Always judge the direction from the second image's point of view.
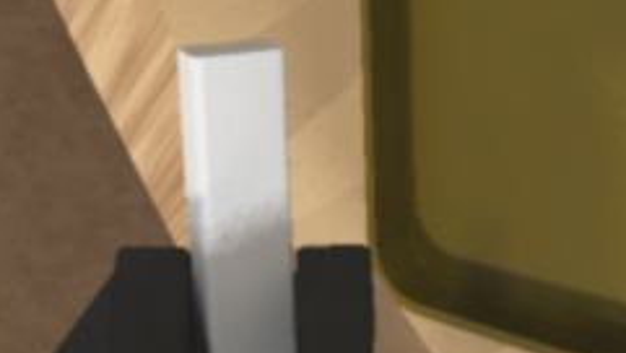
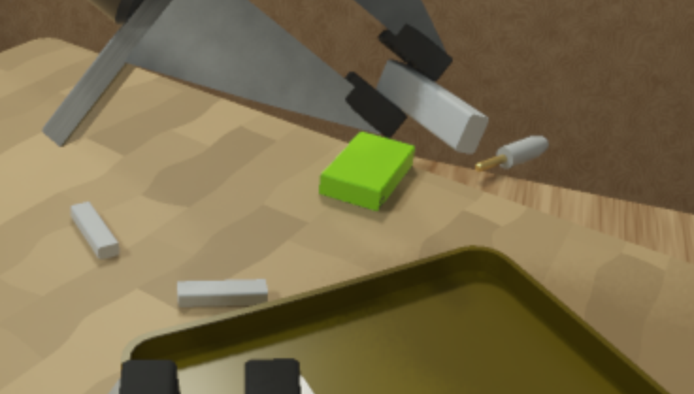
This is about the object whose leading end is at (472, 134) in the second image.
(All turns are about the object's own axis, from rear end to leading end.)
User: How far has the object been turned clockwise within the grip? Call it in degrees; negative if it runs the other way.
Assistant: -21

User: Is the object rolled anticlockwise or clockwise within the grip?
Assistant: Anticlockwise
